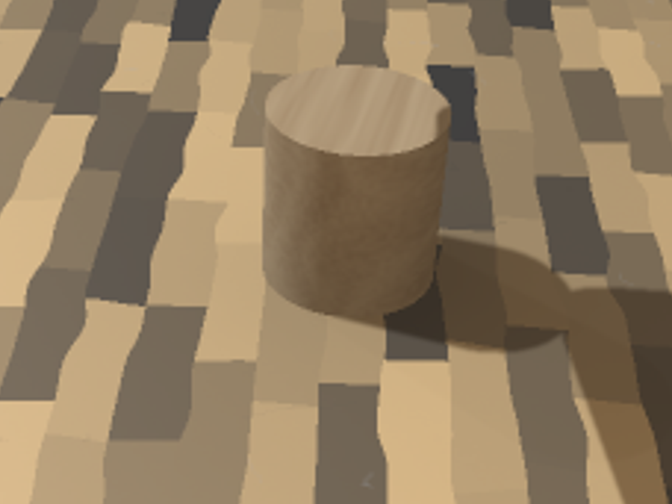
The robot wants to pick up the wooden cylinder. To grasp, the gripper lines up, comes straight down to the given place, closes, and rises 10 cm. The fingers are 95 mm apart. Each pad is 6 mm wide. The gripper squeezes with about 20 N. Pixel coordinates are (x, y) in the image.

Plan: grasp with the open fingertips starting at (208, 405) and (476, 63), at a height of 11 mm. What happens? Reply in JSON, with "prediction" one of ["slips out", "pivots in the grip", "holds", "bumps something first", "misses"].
{"prediction": "holds"}
